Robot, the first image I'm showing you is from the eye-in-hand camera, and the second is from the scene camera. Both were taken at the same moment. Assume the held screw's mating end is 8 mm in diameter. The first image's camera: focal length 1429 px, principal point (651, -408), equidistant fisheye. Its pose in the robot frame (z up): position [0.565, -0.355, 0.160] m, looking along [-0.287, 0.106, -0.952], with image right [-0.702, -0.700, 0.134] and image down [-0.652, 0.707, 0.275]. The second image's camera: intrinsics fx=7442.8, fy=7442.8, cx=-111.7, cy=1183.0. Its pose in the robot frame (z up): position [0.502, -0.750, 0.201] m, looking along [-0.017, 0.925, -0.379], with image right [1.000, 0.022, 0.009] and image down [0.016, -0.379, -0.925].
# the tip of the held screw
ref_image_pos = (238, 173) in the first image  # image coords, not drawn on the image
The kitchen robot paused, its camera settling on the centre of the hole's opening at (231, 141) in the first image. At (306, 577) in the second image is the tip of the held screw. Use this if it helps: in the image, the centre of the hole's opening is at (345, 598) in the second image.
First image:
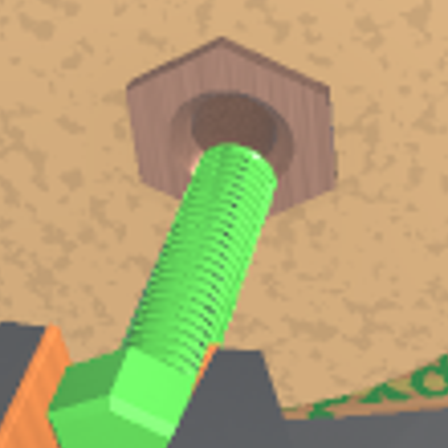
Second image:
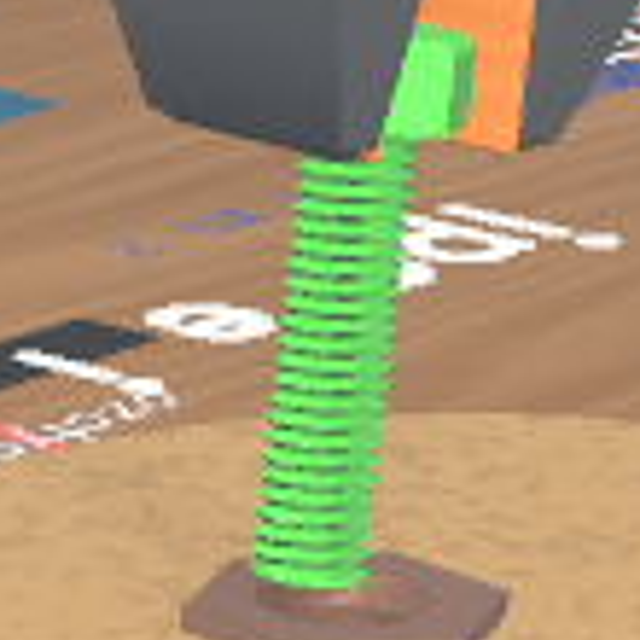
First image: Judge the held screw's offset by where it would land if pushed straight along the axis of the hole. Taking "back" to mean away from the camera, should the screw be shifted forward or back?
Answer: forward
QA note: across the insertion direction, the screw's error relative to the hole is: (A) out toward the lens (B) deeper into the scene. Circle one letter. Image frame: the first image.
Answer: B
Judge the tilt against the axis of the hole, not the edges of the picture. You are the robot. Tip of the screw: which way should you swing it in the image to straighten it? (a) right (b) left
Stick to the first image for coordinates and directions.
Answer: b
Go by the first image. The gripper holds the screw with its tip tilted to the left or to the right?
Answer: The tip is tilted to the right.
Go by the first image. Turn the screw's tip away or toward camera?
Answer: away
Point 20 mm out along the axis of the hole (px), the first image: (205, 283)
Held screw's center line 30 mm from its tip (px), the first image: (151, 399)
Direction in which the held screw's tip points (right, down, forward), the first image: [0.01, -0.28, 0.96]
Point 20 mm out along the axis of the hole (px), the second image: (355, 305)
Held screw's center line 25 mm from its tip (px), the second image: (352, 205)
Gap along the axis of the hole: 0.7 mm
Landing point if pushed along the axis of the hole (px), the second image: (305, 586)
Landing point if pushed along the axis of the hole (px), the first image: (238, 169)
